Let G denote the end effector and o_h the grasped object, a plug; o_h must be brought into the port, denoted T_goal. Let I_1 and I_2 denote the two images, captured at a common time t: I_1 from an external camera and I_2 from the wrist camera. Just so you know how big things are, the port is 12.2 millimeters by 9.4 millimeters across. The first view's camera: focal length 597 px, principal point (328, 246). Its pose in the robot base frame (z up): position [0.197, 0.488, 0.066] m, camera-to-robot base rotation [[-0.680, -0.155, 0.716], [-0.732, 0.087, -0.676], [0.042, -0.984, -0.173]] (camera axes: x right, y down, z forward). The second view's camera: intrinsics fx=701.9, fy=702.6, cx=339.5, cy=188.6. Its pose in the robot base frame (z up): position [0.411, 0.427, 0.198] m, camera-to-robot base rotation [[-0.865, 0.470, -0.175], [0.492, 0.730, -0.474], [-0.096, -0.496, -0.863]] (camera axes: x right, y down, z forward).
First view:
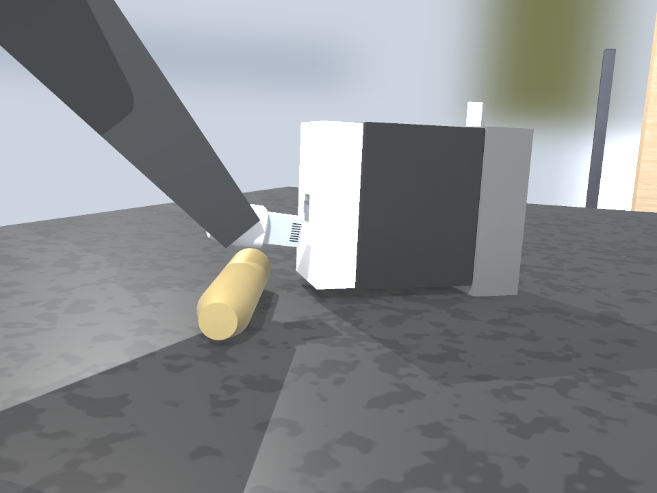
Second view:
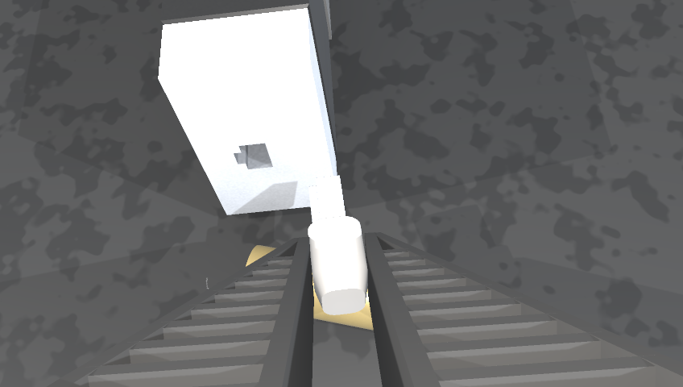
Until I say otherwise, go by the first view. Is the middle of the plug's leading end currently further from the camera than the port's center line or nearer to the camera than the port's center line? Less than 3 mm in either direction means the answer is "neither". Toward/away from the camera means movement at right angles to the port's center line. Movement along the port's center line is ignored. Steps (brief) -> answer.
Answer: The first view: tip at (298, 231), port at (307, 208)
The second view: tip at (328, 189), port at (256, 156)
Let g be the gap along the axis, d the offset away from the first view's camera, and s the offset downward in the first view
s ≈ 9.8 mm
In the first view it looks 3.5 mm out along the axis: 0.97 g + 0.26 d - 0.01 s = 3.5
In the second view it looks 19.9 mm across the axis (right is positive): -0.95 d + 0.33 s = 19.9
Solving: g = 8.4 mm, d = -17.5 mm
Final answer: nearer
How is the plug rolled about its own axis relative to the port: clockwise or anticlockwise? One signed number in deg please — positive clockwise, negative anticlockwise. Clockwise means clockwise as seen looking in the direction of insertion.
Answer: +4
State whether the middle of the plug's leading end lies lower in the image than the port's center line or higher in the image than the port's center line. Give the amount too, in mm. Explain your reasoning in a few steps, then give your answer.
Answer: Tip at (298, 231), port at (307, 208)
Gap along the axis ≈ 8.4 mm
Pushed straight in, it lands at (318, 231)
Its miss has a component of 23.2 px toward the bottom of the picture
Scale that way ≈ 2.38 px/mm
Offset = 23.2 / 2.38 = 9.7 mm
Final answer: 9.7 mm lower
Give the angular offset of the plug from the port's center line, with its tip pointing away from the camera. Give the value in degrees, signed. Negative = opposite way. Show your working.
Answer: If it were straight, the plug would be seen about 76° from end-on
It's seen about 71° from end-on
Its back end leans 76 - 71 = 5° nearer to the camera, so its tip points further from the camera
Final answer: +5
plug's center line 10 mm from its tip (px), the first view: (274, 228)
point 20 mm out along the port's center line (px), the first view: (261, 207)
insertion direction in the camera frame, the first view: [0.96, -0.01, 0.29]
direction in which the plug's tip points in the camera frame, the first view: [0.92, 0.11, 0.37]
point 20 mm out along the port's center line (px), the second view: (256, 220)
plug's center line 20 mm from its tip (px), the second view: (336, 249)
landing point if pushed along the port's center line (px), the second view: (326, 163)
